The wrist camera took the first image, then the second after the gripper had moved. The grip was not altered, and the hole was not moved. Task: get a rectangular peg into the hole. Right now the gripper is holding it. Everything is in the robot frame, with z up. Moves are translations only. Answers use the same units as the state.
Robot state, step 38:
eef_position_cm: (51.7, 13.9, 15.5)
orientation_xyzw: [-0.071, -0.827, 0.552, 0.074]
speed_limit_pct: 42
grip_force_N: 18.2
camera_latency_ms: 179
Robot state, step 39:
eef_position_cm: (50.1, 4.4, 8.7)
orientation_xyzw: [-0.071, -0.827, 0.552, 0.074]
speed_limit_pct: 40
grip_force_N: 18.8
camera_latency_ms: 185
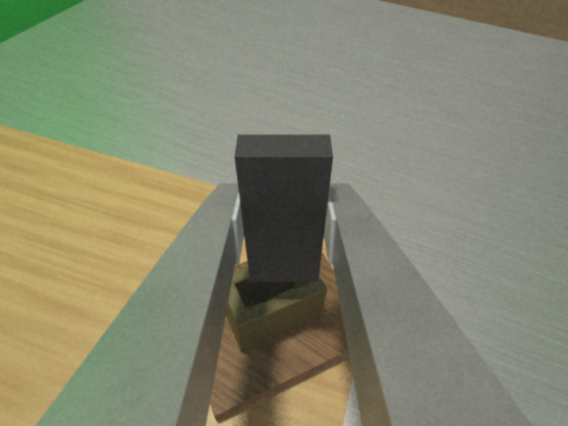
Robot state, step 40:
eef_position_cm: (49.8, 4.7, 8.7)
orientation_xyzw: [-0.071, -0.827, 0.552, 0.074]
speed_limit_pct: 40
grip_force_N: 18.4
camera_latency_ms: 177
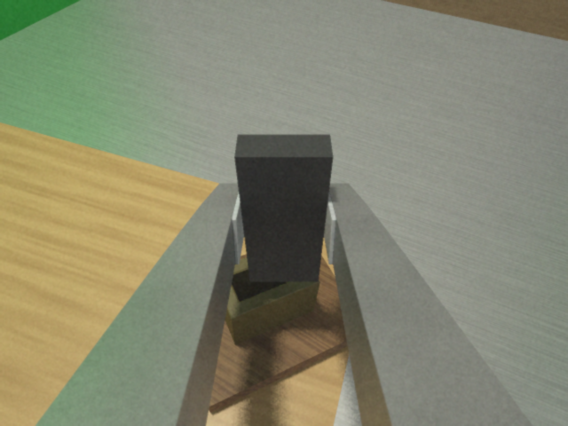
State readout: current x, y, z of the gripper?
(49.8, 4.7, 8.7)
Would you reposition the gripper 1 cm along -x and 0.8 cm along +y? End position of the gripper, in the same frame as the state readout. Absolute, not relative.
(48.8, 5.5, 8.7)
